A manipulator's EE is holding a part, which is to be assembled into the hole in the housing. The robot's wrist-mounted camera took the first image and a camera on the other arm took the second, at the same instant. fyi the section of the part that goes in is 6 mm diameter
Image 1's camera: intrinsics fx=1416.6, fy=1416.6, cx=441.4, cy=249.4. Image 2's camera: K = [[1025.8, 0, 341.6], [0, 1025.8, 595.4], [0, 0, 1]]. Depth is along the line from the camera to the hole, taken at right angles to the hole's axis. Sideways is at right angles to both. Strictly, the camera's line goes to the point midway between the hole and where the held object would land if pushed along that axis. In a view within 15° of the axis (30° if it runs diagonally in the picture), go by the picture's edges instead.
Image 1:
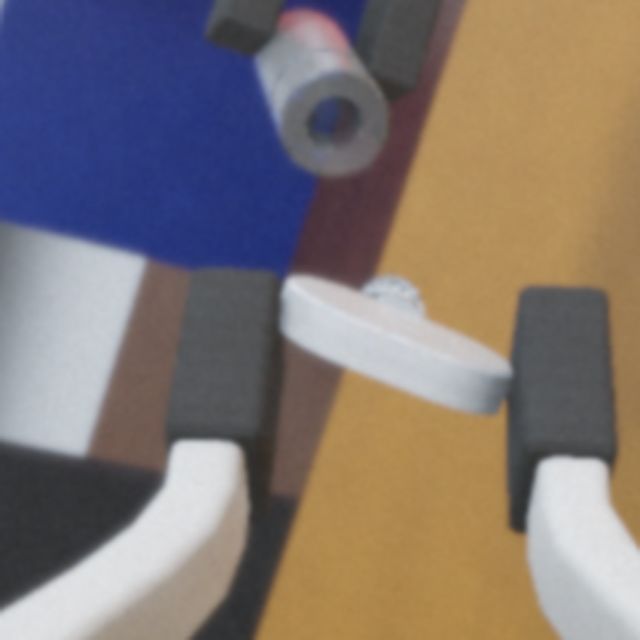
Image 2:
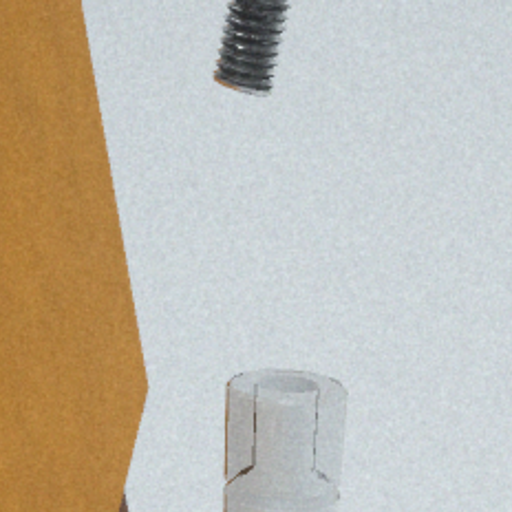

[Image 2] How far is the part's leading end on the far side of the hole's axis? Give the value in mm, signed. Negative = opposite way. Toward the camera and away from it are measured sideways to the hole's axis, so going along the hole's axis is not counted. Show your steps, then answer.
Image 2: tip at (242, 86), hole at (287, 384)
Image 1: tip at (388, 306), hole at (335, 124)
Let g be the gap along the axis, d the offset away from image 2's camera, and s the offset to the right in image 2
s ≈ -5.4 mm
In image 2 it looks 27.4 mm out along the axis: 0.97 g + 0.26 d + 0.01 s = 27.4
In image 1 it looks -3.2 mm across the axis (right is positive): -0.71 d - 0.7 s = -3.2
Solving: g = 25.7 mm, d = 9.8 mm
Answer: 9.8

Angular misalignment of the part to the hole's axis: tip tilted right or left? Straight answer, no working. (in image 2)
Left

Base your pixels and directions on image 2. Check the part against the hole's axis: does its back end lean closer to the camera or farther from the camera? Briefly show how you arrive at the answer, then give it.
If it were straight, the part would be seen about 89° from end-on
It's seen about 80° from end-on
Its back end leans 89 - 80 = 9° closer to the camera, so its tip points farther from the camera
Answer: Closer

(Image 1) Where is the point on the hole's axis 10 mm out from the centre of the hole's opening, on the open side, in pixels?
(347, 148)

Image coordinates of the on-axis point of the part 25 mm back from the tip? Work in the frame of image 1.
(397, 359)

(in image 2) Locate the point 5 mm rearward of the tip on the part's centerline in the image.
(253, 29)

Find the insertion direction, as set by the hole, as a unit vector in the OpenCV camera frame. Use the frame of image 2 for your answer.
[-0.07, 0.89, 0.45]

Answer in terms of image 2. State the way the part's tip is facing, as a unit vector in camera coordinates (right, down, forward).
[-0.27, 0.79, 0.55]

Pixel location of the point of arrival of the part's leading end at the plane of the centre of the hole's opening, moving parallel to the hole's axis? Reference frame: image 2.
(235, 356)

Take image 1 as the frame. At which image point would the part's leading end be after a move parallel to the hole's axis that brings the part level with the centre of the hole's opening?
(352, 221)
